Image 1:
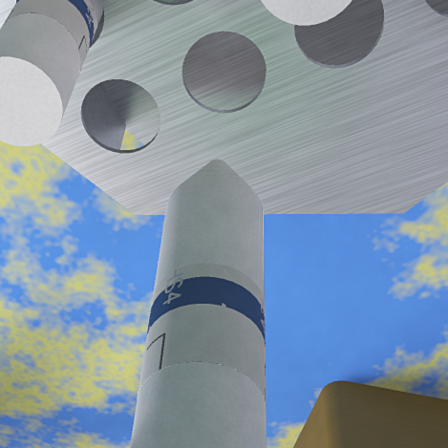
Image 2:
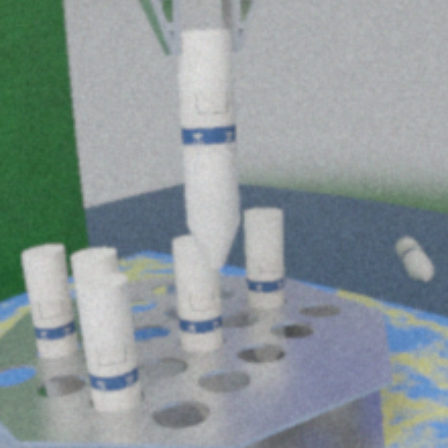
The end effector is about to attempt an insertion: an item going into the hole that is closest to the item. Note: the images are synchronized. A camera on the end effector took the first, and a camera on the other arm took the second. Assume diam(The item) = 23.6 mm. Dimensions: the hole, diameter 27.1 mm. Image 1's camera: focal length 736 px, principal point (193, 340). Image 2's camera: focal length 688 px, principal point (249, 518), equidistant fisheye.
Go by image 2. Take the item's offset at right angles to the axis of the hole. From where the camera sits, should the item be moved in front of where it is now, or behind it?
in front
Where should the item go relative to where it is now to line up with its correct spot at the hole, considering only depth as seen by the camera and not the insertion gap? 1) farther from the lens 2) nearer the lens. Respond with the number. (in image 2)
2
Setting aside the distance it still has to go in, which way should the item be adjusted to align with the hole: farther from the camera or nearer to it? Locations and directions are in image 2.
Nearer
